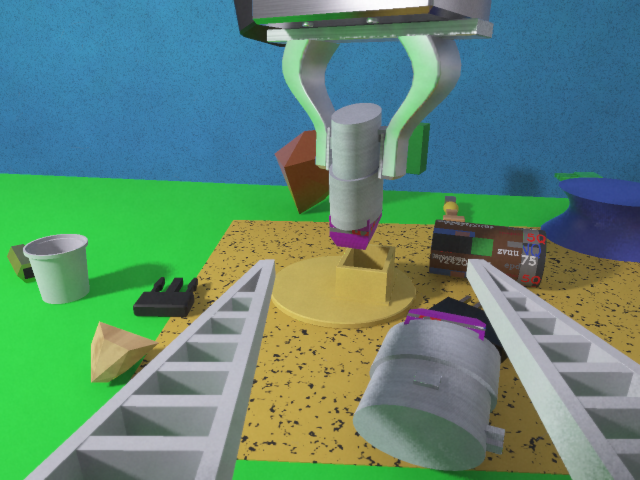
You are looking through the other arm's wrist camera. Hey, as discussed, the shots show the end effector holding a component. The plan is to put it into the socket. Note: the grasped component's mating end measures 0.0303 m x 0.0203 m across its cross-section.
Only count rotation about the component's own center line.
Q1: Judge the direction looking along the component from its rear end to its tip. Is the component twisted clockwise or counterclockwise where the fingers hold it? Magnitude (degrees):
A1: 19.4° counterclockwise
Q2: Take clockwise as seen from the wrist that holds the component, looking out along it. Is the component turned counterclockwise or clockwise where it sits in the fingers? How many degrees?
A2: 19.4° counterclockwise
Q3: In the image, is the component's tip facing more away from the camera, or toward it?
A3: Away
